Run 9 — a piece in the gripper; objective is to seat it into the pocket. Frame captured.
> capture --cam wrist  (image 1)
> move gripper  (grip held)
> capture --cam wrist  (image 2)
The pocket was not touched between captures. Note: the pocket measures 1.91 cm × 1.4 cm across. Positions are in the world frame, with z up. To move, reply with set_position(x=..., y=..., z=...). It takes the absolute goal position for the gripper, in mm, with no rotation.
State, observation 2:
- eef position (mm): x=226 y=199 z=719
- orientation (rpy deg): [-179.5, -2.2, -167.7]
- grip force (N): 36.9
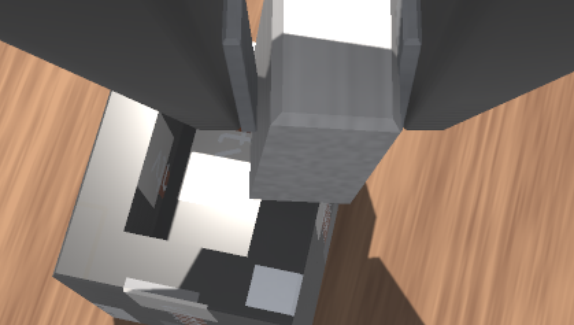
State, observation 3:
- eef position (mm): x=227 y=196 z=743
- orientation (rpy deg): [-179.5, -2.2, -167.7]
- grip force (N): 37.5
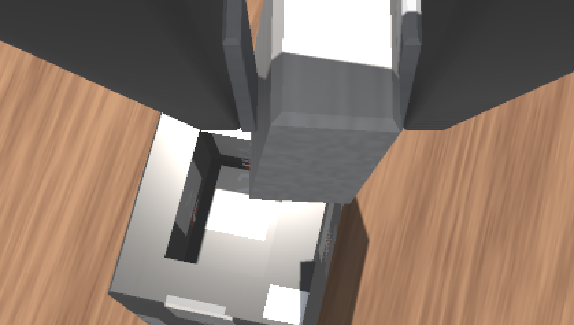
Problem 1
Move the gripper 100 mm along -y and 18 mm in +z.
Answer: set_position(x=227, y=96, z=761)
